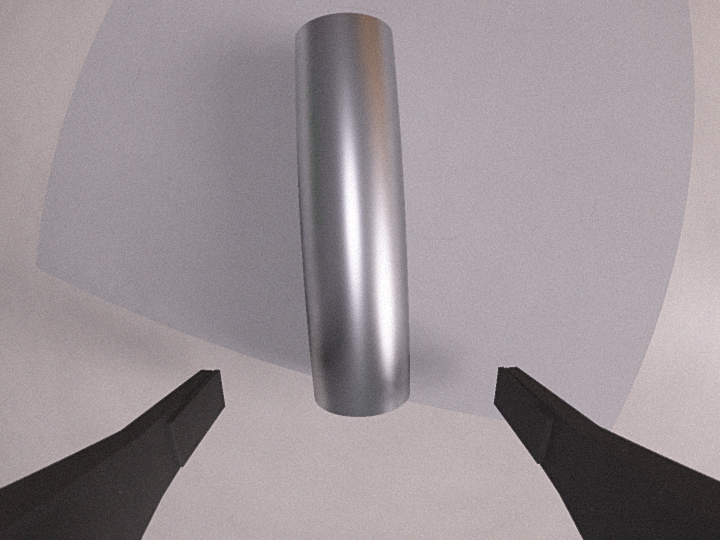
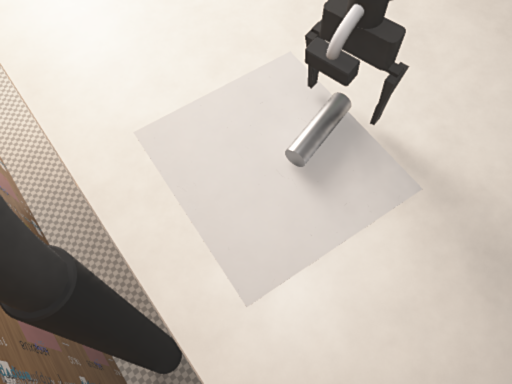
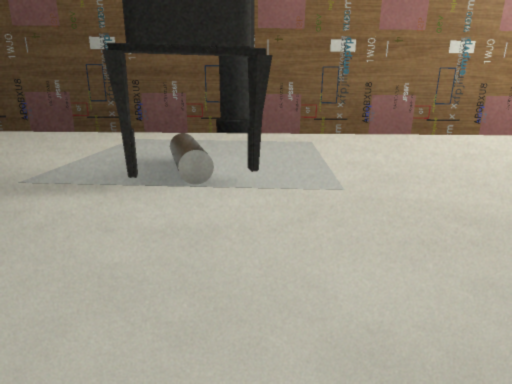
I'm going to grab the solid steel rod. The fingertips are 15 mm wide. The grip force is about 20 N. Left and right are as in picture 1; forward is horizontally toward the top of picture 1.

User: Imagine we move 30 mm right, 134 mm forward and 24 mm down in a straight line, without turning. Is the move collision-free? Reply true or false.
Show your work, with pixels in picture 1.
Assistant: Path of the gripper's tip: (359, 392) to (430, 45)
Height above the table: 12 mm to -13 mm
After 66 mm, a finger hits the table at (532, 192).
Answer: false
